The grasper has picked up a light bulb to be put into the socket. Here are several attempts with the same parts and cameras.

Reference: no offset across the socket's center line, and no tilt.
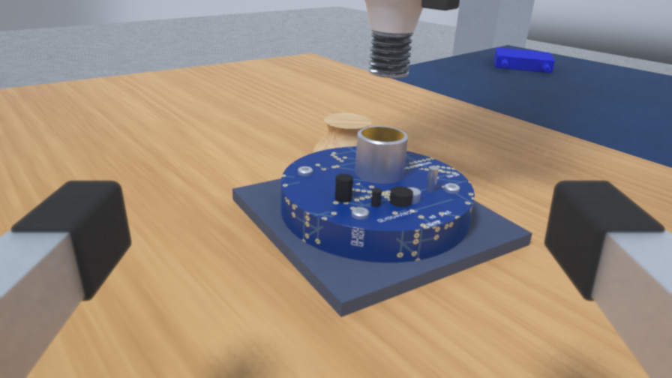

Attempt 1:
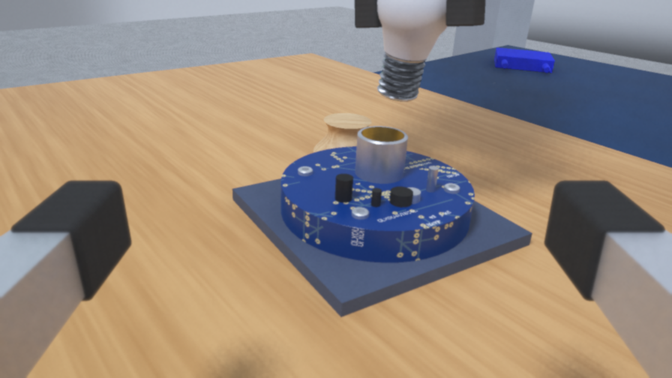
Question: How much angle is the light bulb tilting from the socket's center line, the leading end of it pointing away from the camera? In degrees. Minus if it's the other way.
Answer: 7
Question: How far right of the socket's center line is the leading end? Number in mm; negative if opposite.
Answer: 4
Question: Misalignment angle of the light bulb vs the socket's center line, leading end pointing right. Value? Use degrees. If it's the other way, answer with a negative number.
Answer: -6
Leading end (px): (397, 93)

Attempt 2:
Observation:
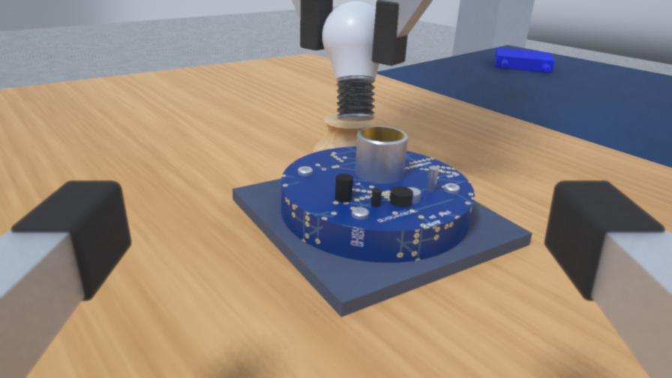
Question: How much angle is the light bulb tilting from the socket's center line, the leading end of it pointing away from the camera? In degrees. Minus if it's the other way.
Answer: -25
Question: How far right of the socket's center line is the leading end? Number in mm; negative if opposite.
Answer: -10
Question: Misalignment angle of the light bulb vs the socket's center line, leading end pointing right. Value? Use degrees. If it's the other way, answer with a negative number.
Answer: 5
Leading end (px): (355, 119)

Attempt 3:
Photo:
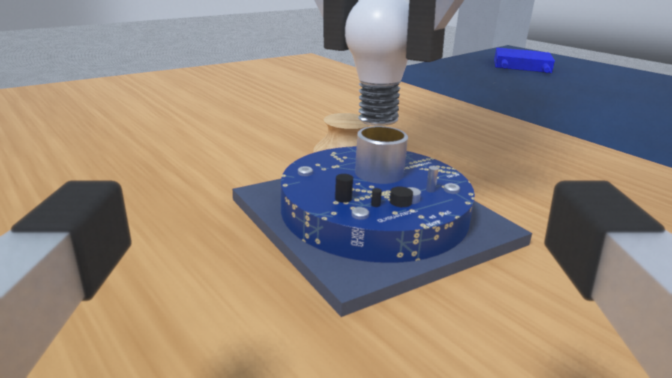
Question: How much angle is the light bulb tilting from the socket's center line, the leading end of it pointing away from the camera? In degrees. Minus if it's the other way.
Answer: -2
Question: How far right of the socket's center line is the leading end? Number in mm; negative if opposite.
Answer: -2
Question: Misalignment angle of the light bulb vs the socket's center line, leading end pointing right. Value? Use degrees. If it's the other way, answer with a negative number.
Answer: 3
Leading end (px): (378, 120)

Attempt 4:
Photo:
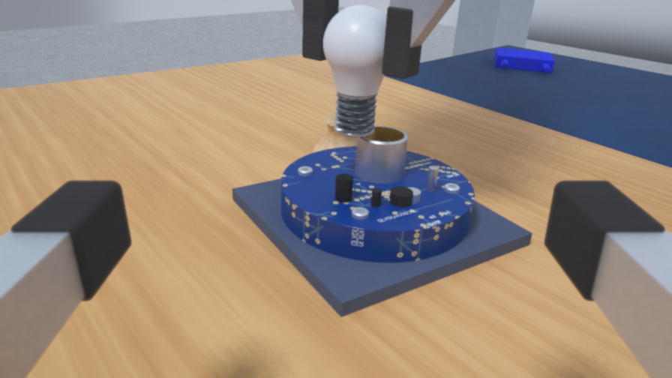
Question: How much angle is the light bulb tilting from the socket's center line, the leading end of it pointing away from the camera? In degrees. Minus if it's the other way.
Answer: 0
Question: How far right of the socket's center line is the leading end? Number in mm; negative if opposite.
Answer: -10
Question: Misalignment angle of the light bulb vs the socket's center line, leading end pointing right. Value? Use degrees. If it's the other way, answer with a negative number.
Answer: 0
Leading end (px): (354, 130)

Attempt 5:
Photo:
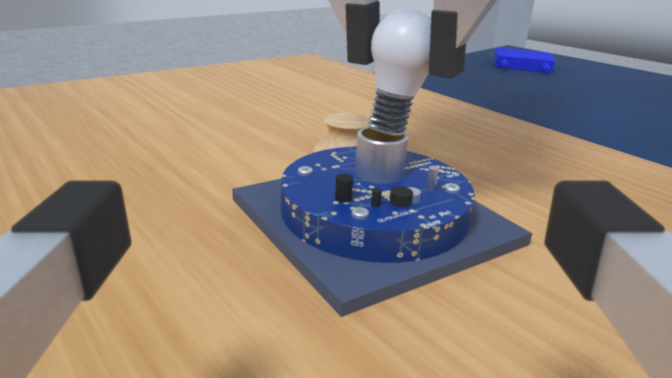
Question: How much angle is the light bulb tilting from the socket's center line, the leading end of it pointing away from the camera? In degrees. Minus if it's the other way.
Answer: -6
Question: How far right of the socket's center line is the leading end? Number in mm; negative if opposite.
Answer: 1
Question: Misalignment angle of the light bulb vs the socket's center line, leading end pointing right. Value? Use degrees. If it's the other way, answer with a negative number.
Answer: -8
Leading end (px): (386, 129)

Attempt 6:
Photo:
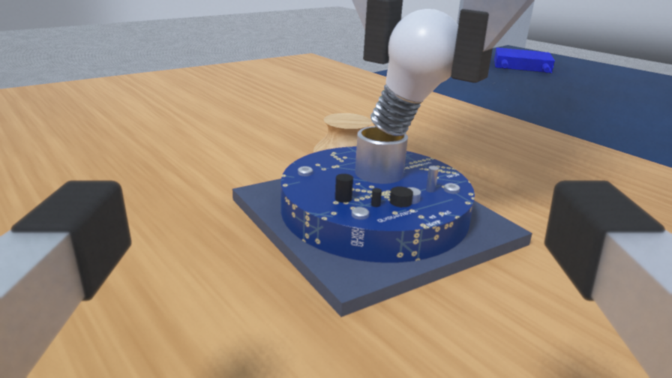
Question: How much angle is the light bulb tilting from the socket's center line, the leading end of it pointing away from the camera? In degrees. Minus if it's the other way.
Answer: 8
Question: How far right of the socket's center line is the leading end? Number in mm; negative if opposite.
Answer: 2
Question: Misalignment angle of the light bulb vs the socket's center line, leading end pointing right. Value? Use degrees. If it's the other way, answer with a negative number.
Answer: -19
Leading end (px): (388, 124)

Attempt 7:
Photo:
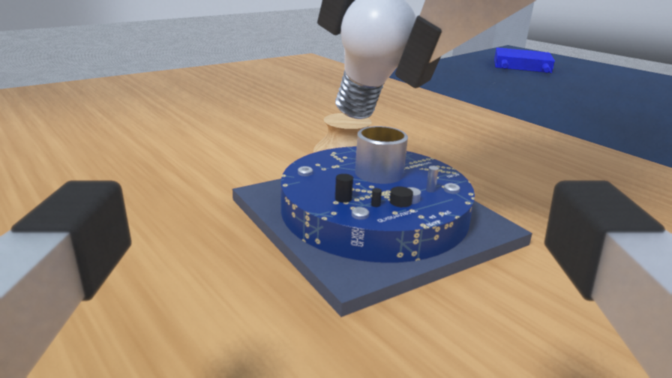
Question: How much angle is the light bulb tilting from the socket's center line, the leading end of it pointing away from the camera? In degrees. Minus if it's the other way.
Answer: 19
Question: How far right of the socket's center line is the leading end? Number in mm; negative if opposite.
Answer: -11
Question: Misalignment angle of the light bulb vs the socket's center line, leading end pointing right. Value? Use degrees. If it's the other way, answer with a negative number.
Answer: -13
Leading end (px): (354, 107)
